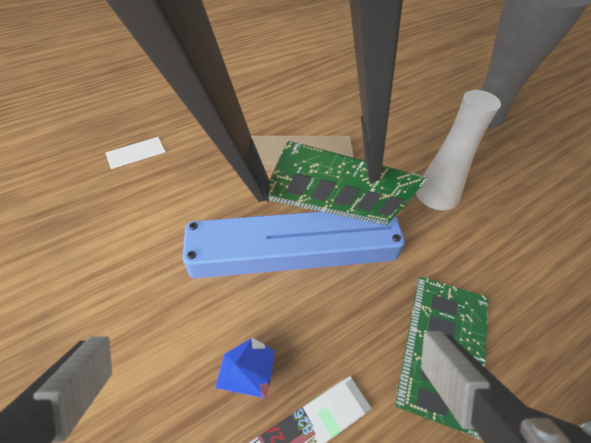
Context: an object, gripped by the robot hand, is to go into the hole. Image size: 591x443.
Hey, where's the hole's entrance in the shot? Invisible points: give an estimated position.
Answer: (330, 232)
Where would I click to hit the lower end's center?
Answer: (327, 212)
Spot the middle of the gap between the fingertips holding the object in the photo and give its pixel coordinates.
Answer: (317, 182)
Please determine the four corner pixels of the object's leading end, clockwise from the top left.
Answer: (265, 197), (383, 223), (384, 225), (265, 200)
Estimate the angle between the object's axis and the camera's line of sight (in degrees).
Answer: 48
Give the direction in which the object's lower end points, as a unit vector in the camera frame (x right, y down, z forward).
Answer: [-0.35, 0.60, 0.72]
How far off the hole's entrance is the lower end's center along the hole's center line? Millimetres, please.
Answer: 20.2 mm
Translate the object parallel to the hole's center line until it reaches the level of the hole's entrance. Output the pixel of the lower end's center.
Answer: (324, 232)
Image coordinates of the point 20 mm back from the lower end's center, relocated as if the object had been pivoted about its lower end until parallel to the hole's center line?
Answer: (331, 188)
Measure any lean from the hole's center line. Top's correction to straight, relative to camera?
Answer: 6° toward the camera.
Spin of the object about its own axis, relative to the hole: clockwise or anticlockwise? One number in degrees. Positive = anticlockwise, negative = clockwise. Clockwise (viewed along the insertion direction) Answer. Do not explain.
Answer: -4
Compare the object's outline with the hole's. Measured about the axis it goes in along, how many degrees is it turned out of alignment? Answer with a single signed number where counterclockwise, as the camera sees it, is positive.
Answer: -4 degrees
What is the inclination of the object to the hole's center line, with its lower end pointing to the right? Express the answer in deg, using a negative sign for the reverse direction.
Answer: -18
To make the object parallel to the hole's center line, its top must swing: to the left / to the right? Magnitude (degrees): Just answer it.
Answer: 18 degrees left
